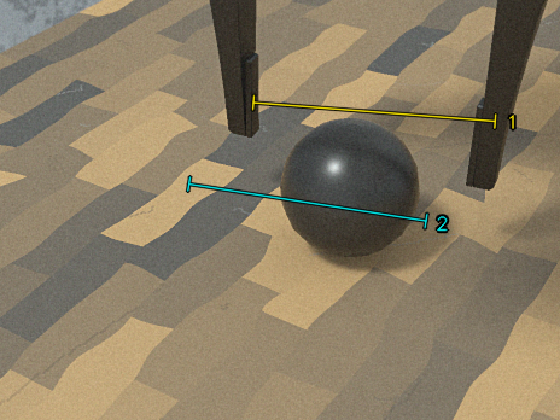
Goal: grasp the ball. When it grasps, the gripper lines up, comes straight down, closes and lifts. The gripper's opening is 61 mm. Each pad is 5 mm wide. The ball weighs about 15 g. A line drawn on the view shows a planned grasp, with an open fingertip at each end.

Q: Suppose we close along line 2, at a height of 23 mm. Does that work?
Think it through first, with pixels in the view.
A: Open fingertips: (189, 184) and (426, 220)
Way in: clear.
The fingers overlap it by 7 mm from their tips.
They only catch its edge, so the first finger pushes it aside.
Answer: No
